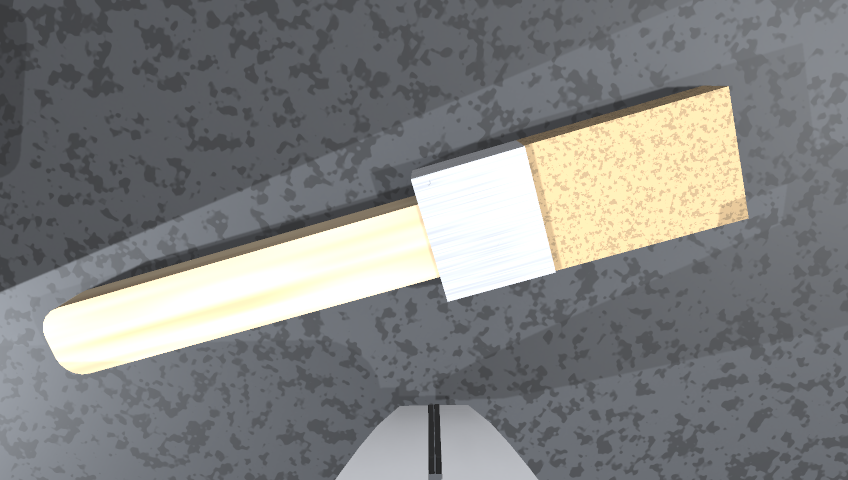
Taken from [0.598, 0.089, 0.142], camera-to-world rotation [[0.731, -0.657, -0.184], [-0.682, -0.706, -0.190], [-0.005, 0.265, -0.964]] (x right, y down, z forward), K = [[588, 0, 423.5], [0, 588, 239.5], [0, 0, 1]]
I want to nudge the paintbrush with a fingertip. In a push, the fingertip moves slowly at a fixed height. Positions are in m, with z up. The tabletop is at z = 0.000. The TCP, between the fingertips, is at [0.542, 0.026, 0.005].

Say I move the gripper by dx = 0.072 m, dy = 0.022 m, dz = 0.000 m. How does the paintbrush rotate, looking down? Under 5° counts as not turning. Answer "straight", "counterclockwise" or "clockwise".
counterclockwise

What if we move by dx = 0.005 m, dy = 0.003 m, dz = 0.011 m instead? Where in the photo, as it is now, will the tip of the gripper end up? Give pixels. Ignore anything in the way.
[441, 415]
